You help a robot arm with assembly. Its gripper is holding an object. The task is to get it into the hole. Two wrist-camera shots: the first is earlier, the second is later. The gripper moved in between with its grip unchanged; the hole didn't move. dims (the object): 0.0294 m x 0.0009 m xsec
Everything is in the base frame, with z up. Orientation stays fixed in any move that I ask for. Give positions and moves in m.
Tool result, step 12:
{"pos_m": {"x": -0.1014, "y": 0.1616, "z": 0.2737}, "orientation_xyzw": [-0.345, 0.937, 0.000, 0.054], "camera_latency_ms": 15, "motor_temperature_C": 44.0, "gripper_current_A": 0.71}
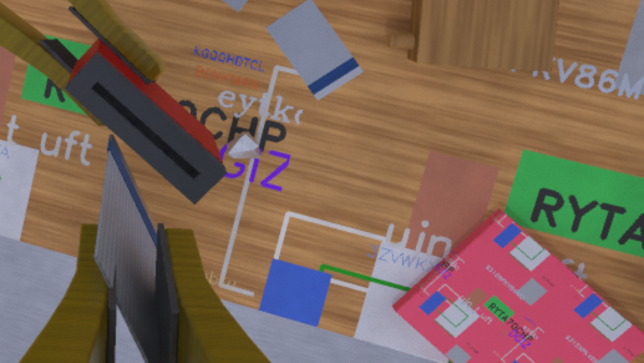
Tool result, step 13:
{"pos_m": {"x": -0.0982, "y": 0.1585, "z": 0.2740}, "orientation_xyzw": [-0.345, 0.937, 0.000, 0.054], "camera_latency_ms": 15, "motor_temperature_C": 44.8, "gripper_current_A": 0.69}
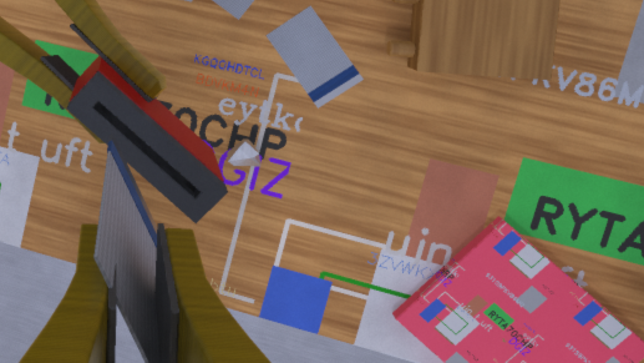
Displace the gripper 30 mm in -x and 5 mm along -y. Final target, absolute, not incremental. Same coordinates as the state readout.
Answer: {"x": -0.1282, "y": 0.1535, "z": 0.2740}
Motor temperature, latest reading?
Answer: 44.8 C
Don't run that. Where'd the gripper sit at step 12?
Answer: {"x": -0.1014, "y": 0.1616, "z": 0.2737}
